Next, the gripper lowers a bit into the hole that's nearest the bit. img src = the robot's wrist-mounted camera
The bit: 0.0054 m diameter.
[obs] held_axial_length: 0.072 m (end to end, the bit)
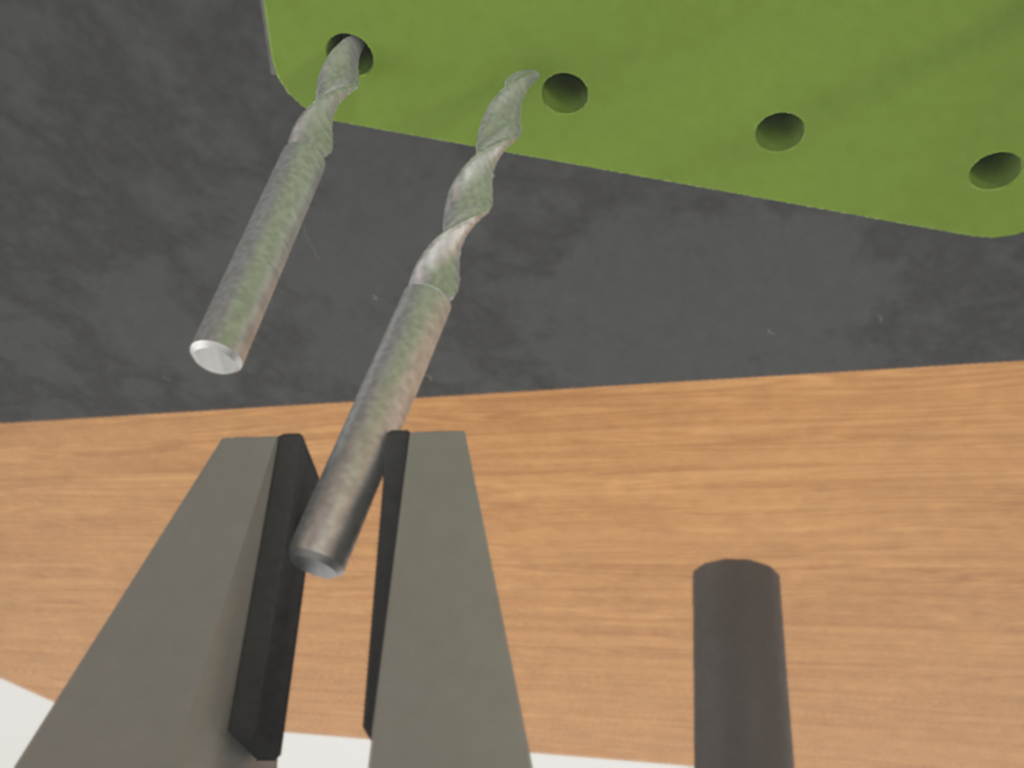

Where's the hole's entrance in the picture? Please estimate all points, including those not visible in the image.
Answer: [564, 94]
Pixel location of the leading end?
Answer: [521, 79]
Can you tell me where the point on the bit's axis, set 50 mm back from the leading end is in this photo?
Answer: [396, 372]
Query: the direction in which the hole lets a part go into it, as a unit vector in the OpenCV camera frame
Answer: [0.15, -0.80, 0.58]
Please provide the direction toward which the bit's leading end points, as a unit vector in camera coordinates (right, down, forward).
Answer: [0.26, -0.80, 0.54]
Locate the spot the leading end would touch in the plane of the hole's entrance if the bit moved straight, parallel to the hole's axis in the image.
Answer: [524, 68]
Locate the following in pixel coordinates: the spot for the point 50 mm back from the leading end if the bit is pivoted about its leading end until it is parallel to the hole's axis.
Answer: [452, 374]
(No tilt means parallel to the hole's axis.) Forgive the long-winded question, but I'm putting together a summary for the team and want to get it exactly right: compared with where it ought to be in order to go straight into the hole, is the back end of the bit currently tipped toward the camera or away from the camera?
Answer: Away
